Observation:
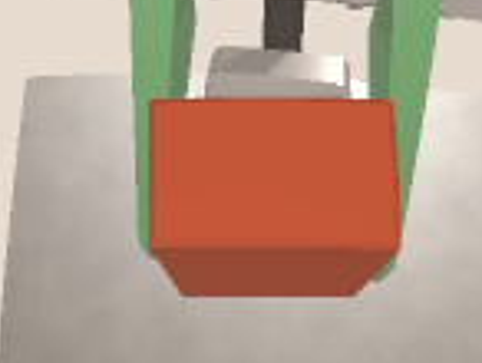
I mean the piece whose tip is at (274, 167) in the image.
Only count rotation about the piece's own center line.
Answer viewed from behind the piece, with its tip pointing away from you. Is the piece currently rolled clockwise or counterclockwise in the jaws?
clockwise
